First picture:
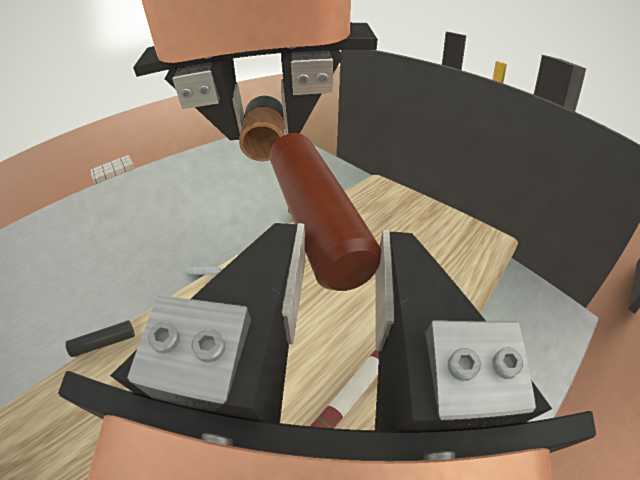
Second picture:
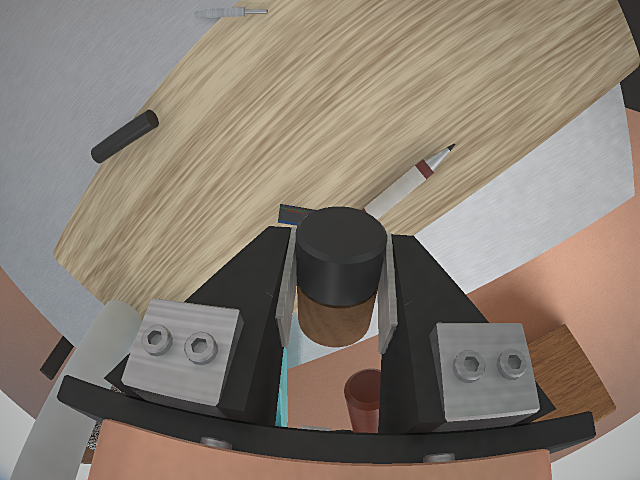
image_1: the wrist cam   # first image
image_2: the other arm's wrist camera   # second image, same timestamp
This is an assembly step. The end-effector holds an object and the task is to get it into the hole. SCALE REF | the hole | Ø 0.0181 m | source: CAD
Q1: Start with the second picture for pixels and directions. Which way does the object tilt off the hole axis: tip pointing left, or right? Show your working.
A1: Tip at (369,385)
30 mm back along its center line: (373,423)
If it were straight, that would be at (358,417)
The difference has a component of 15.5 px right
At about 2.4 px/mm, that's 15.5 / 2.4 = 6.5 mm
Its tail end leans asin(6.5 / 30) = 13° that way, so its tip points left
Answer: left

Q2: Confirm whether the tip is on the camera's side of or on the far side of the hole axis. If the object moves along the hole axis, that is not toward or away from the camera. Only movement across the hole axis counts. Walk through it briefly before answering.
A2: The second picture: tip at (369,385), hole at (334,318)
The first picture: tip at (290,151), hole at (261,143)
Let g be the gap along the axis, d the offset away from the second picture's camera, and s the offset to the right in the second picture
s ≈ 15.1 mm
In the second picture it looks 22.6 mm out along the axis: 0.62 g - 0.78 d + 0.09 s = 22.6
In the first picture it looks 2.6 mm out along the axis: 0.52 g + 0.81 d - 0.29 s = 2.6
Solving: g = 24.9 mm, d = -7.4 mm
Answer: camera's side

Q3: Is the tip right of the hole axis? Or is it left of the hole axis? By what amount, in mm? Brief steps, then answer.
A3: Tip at (369,385), hole at (334,318)
Gap along the axis ≈ 25.0 mm
Pushed straight in, it lands at (381,346)
Its miss has a component of 51.6 px right
Scale that way ≈ 3.42 px/mm
Offset = 51.6 / 3.42 = 15.1 mm
Answer: right, 15.1 mm

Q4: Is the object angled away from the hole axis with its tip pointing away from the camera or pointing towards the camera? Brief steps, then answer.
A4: Tip at (369,385)
30 mm back along its center line: (373,423)
If it were straight, that would be at (358,417)
The difference has a component of 4.3 px towards the camera
At about 2.16 px/mm, that's 4.3 / 2.16 = 2.0 mm
Its tail end leans asin(2.0 / 30) = 4° that way, so its tip points away from the camera
Answer: away
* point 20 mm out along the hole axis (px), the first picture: (259,167)
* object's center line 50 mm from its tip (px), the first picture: (331,229)
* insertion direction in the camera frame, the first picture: [-0.09, -0.74, 0.67]
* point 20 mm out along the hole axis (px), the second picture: (331,353)
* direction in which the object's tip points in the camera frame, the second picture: [-0.17, -0.84, -0.52]
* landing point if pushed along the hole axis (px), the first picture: (289,122)

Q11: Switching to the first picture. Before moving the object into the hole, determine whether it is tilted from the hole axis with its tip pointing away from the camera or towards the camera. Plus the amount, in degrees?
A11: away, 7°

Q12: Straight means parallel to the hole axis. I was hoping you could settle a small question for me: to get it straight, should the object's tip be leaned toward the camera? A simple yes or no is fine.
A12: Yes
